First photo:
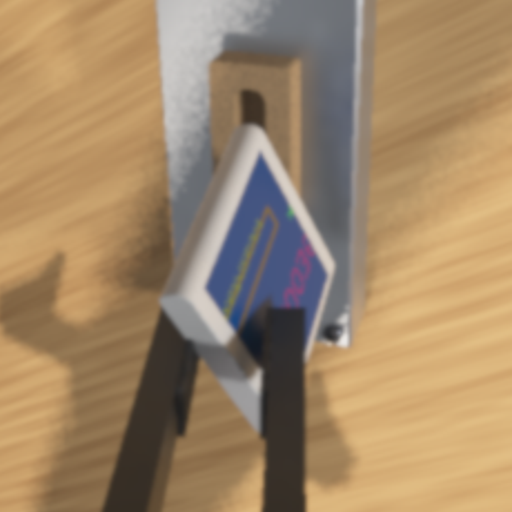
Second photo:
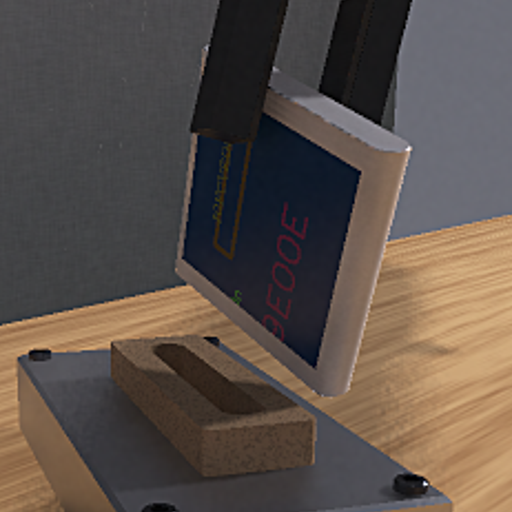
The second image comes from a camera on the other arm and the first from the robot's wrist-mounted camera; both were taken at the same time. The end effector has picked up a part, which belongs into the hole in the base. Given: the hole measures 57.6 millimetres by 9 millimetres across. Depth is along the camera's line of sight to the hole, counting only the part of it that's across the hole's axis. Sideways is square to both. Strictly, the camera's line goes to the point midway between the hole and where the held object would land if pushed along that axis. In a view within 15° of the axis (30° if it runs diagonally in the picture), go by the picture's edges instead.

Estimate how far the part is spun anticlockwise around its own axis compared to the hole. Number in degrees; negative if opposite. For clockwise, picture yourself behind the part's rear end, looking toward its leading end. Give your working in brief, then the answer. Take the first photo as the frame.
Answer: Across its leading end, its midline runs from (273, 203) to (301, 201)
Matched to the hole, that would run from (272, 200) to (302, 204)
So it's rolled about 17° anticlockwise
=> 17

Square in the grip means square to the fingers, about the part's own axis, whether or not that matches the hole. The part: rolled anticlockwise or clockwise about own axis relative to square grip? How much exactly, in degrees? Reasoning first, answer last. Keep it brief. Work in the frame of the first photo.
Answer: Across its leading end, its midline runs from (273, 203) to (301, 201)
Square in the fingers, that would run from (272, 199) to (302, 205)
So it's rolled about 23° anticlockwise
=> 23° anticlockwise

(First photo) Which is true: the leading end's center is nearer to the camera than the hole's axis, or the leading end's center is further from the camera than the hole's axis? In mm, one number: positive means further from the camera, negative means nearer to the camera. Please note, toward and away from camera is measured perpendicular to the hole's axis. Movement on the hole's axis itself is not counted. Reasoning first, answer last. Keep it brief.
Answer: The first photo: leading end at (287, 202), hole at (251, 185)
The second photo: leading end at (255, 325), hole at (200, 374)
Let g be the gap along the axis, d the offset away from the first photo's camera, and s the offset to the right in the first photo
s ≈ 10.6 mm
In the first photo it looks -1.9 mm out along the axis: 0.55 g + 0.84 d - 0.03 s = -1.9
In the second photo it looks 10.8 mm out along the axis: 0.96 g - 0.27 d - 0.05 s = 10.8
Solving: g = 9.5 mm, d = -8.1 mm
=> -8.1

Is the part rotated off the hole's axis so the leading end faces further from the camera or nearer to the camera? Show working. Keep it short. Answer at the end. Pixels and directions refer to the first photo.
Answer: Leading end at (287, 202)
50 mm back along its center line: (230, 364)
If it were straight, that would be at (221, 309)
The difference has a component of 50.3 px further from the camera
At about 3.43 px/mm, that's 50.3 / 3.43 = 14.7 mm
Its rear end leans asin(14.7 / 50) = 17° that way, so its leading end points nearer to the camera
=> nearer

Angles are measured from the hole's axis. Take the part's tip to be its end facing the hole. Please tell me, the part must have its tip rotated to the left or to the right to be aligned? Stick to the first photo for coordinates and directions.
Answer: To the right.

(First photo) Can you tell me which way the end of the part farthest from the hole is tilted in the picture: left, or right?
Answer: Right
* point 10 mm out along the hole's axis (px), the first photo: (239, 202)
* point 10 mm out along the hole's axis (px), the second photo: (200, 329)
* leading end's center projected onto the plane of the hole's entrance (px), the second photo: (254, 368)
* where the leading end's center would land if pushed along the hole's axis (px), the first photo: (297, 186)
